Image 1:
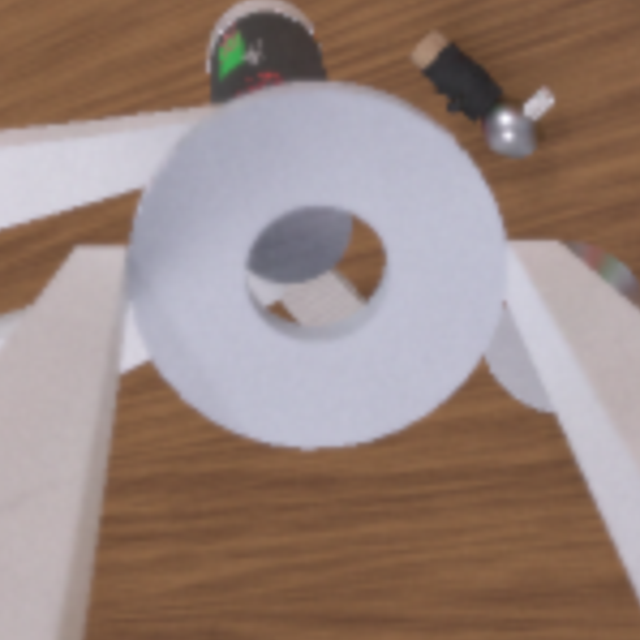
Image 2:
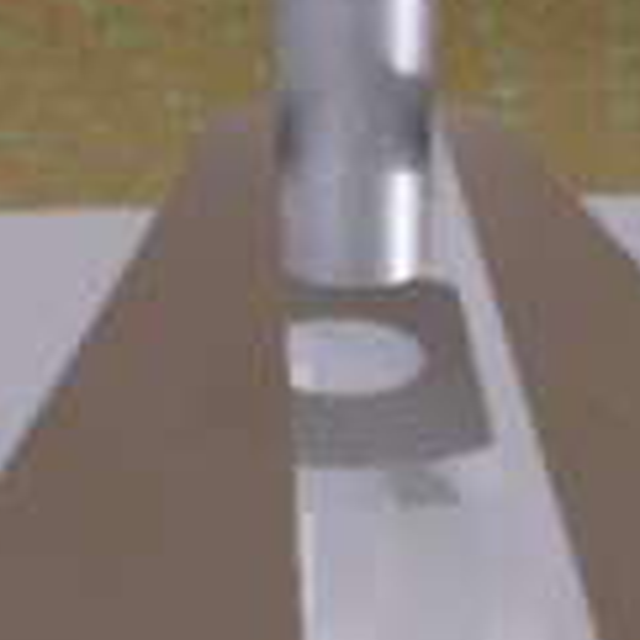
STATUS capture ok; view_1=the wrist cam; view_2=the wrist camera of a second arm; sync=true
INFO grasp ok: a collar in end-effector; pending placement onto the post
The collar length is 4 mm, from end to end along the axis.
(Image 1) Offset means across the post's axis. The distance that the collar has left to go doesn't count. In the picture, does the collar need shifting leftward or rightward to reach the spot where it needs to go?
It needs shifting leftward.
